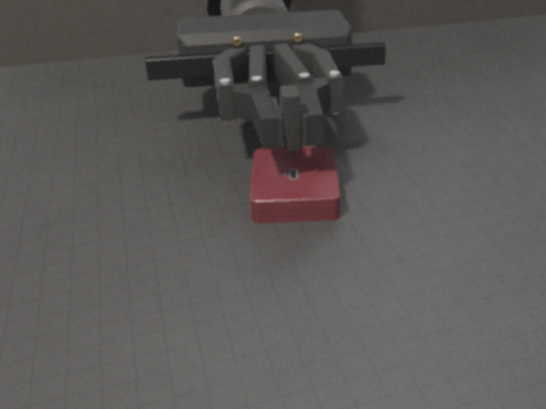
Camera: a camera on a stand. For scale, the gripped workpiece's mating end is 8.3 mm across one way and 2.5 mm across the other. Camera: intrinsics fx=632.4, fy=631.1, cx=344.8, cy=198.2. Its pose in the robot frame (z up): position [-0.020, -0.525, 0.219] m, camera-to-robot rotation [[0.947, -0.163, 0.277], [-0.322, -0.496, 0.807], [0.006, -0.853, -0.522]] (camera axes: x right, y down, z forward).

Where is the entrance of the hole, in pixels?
x=293, y=174
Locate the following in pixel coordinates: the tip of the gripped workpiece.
x=292, y=156
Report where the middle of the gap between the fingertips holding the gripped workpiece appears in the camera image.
x=293, y=132
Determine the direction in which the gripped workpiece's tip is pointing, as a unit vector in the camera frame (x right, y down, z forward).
[-0.02, 0.76, 0.65]
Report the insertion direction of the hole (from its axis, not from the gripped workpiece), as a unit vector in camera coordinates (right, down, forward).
[-0.01, 0.85, 0.52]
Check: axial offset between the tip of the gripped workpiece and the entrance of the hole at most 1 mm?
No
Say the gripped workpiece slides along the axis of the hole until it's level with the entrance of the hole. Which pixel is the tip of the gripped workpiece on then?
x=293, y=173
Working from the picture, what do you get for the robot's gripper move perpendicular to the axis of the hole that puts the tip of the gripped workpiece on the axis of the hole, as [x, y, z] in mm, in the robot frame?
[-0.3, -1.1, 0.0]
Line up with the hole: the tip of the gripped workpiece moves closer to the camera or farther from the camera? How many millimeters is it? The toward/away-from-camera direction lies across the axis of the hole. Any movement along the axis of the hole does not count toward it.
Closer, 1.2 mm
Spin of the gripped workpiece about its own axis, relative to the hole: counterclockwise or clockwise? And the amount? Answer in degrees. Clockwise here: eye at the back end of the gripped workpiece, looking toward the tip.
Unclear from this view: somewhere between 6° clockwise and 25° counterclockwise. I'd look again from closer, or from another side.
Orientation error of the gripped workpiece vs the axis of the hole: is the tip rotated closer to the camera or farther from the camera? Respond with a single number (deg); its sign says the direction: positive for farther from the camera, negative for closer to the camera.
9
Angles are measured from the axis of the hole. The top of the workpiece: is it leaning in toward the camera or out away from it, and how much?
In toward the camera, 9 degrees
